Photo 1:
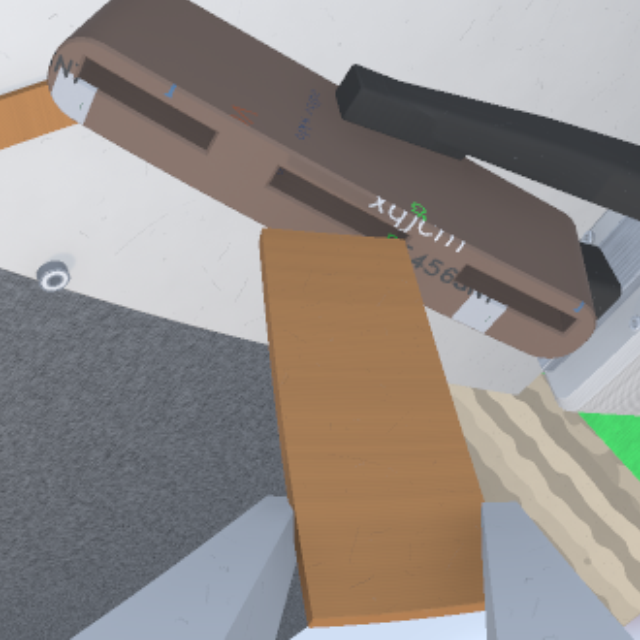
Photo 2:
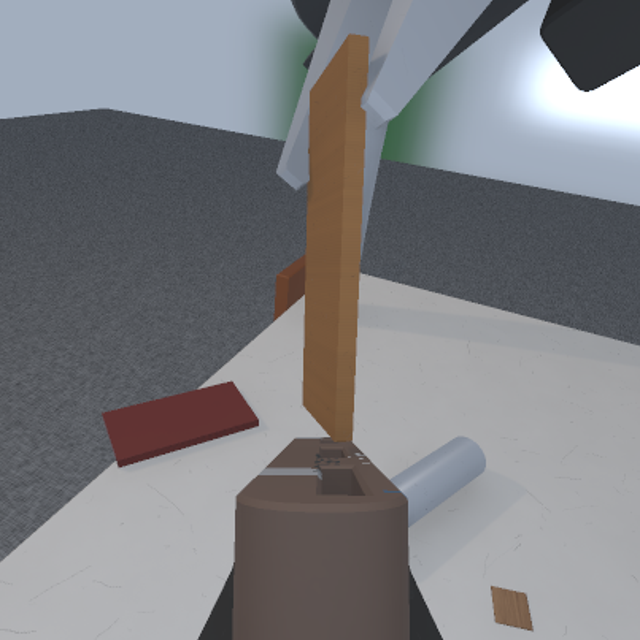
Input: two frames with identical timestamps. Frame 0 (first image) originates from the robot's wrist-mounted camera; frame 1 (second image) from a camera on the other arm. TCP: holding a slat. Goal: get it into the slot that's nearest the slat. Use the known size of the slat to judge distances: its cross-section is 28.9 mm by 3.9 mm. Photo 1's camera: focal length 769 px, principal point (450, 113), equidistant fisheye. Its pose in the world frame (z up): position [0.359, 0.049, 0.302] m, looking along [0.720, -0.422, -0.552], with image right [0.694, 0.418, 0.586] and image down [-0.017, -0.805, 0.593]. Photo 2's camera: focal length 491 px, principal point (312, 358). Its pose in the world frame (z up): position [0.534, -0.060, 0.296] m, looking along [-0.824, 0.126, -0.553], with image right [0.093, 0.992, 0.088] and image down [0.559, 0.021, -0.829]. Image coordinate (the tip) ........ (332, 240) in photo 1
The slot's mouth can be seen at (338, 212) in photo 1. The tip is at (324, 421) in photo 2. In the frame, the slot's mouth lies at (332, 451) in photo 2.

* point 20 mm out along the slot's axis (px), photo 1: (325, 275)
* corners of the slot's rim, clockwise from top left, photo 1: (279, 168), (408, 236), (396, 253), (267, 186)
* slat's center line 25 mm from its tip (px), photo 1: (351, 338)
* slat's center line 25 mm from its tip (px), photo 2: (327, 313)
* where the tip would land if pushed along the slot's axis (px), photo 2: (324, 451)
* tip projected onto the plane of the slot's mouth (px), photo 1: (336, 220)
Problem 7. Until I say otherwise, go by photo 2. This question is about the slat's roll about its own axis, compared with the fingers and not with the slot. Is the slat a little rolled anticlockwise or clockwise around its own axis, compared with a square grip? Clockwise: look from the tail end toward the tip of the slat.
clockwise
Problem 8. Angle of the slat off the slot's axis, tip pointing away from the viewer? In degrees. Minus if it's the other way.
+16
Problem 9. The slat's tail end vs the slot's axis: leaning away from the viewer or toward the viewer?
toward
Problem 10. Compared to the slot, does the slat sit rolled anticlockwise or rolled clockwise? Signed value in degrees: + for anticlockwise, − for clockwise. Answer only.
+16
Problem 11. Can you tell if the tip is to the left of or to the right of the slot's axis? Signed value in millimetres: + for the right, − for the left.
-2
